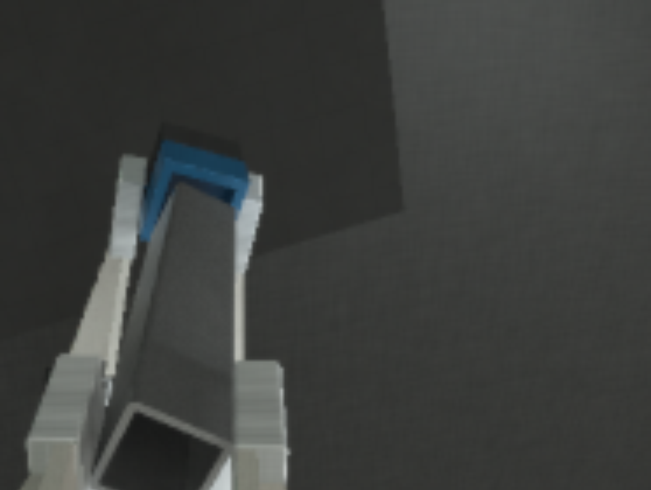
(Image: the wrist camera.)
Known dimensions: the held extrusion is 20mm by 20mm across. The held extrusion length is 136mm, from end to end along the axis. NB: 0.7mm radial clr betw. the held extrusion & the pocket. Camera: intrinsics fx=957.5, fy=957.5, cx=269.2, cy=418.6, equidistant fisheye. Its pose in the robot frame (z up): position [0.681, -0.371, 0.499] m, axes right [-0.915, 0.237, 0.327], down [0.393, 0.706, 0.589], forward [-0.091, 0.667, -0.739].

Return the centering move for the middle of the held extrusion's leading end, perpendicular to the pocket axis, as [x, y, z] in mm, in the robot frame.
[-0.2, 2.6, 0.4]
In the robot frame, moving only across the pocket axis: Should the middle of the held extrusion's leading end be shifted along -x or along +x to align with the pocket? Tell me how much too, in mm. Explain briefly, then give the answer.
Move right ≈ 0.7 mm, along [-0.96, 0.17, 0.21]
Move farther from the camera ≈ 2.5 mm, along [0.20, 0.98, 0.10]
x: 0.7 × -0.96 + 2.5 × 0.2 = -0.2 mm
So: -x, 0.2 mm
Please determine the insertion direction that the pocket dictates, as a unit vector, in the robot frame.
[-0.19, 0.13, -0.97]
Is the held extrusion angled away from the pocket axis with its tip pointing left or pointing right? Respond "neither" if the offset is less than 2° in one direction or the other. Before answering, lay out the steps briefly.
Tip at (193, 223)
50 mm back along its center line: (184, 284)
If it were straight, that would be at (202, 296)
The difference has a component of 16.4 px left
At about 3.93 px/mm, that's 16.4 / 3.93 = 4.2 mm
Its rear end leans asin(4.2 / 50) = 5° that way, so its tip points right
So: Right
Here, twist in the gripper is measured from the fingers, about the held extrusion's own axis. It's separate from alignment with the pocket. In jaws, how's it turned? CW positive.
+25°
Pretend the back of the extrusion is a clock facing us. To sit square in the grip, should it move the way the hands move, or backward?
It should move backward, 25°.
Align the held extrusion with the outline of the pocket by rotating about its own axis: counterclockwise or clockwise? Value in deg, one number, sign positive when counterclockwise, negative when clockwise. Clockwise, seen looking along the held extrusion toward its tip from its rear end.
+9
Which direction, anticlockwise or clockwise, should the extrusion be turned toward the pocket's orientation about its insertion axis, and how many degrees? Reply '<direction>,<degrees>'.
anticlockwise,9
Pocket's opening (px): (194, 210)
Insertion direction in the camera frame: [-0.12, -0.55, 0.83]
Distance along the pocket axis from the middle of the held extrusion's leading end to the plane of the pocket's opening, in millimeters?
Can't tell exactly from this far: roughly 0 to 24 mm. A closer look would settle it.
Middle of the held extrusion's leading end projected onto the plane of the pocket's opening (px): (191, 203)
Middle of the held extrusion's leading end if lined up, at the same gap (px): (196, 230)
